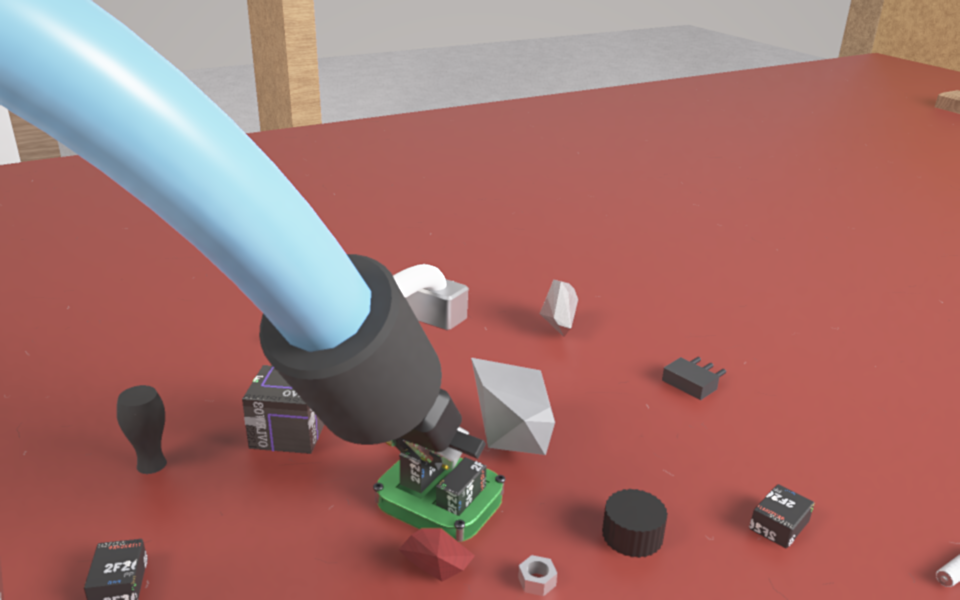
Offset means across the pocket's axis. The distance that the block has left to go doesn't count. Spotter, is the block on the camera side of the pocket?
Yes
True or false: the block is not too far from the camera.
True
